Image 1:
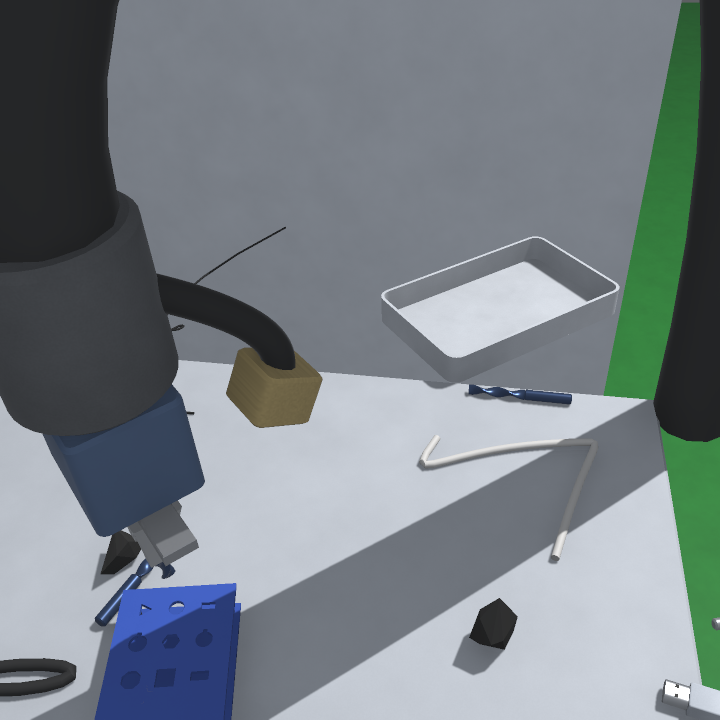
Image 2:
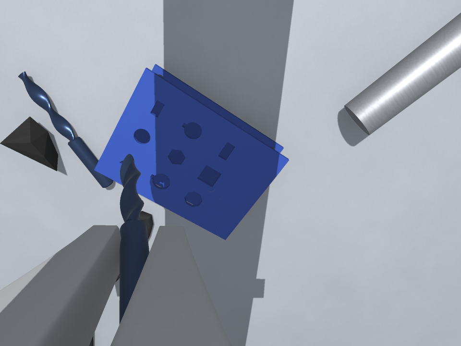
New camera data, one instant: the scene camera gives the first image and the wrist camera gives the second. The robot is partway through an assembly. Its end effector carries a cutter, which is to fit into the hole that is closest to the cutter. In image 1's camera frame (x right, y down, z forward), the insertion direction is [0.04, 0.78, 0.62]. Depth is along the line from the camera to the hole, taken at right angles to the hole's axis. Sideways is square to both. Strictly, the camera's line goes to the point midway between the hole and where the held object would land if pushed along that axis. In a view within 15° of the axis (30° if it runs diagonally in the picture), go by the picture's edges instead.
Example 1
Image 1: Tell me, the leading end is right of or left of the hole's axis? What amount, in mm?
1.3 mm right
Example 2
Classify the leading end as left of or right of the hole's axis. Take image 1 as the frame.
Right
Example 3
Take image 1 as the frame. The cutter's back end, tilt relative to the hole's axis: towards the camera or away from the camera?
Towards
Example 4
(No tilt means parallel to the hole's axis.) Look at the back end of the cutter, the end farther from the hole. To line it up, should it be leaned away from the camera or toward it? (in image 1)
Away
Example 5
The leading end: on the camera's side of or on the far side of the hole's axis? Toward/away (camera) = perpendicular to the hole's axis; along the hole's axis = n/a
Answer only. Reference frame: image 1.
Camera's side
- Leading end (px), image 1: (168, 574)
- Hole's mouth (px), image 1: (176, 607)
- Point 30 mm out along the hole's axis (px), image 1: (165, 574)
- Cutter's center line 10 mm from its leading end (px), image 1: (165, 567)
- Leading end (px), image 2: (130, 162)
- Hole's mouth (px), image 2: (141, 136)
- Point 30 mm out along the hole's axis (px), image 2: (122, 158)
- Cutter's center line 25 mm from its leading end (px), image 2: (131, 196)
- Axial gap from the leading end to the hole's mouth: 35.0 mm
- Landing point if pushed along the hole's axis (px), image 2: (150, 136)
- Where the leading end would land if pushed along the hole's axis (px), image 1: (180, 613)
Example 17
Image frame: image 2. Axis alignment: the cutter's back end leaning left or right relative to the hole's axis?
Right
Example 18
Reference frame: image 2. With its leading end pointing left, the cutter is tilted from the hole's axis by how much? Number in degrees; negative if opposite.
18
